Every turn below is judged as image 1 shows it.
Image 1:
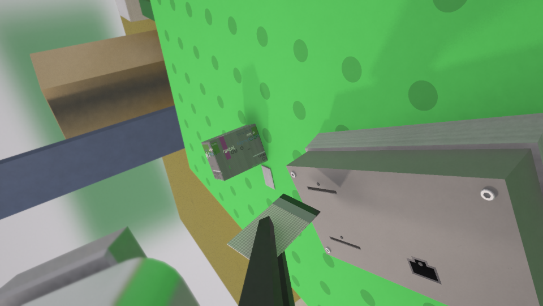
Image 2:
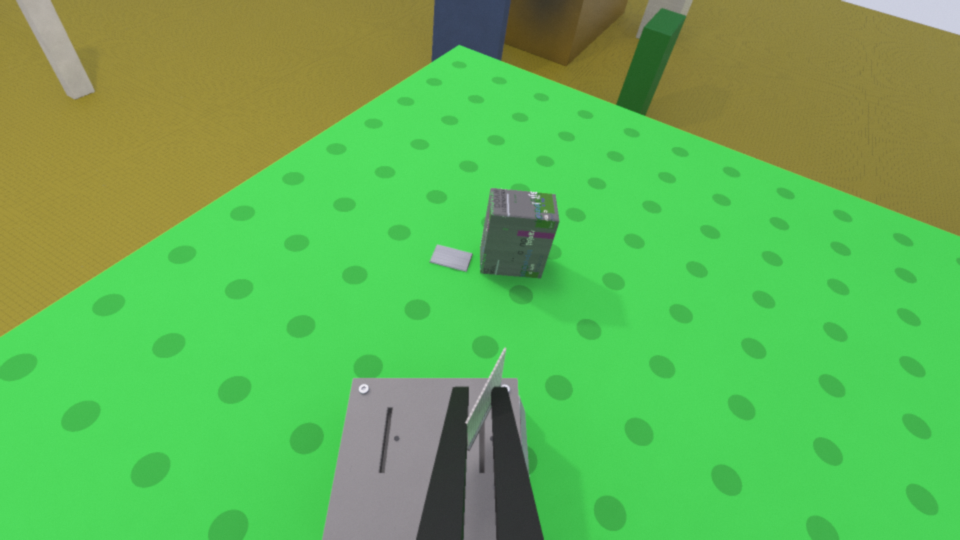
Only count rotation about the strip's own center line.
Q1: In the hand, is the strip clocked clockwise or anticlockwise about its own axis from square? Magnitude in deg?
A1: 27° clockwise
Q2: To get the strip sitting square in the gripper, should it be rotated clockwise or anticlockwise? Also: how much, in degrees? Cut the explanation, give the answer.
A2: 27° anticlockwise
